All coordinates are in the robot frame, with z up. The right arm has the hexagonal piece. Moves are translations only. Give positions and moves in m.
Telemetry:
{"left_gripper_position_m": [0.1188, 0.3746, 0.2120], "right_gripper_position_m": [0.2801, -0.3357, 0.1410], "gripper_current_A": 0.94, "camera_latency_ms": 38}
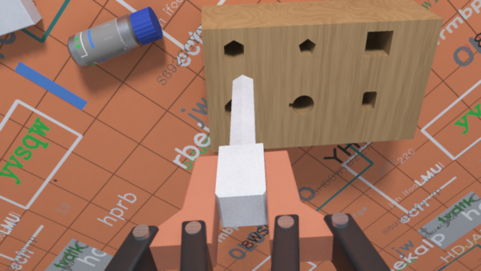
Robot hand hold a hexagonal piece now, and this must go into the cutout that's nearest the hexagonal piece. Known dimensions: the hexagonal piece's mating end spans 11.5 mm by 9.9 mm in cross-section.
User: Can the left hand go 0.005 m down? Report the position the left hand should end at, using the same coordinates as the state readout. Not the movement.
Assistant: [0.1188, 0.3746, 0.2070]
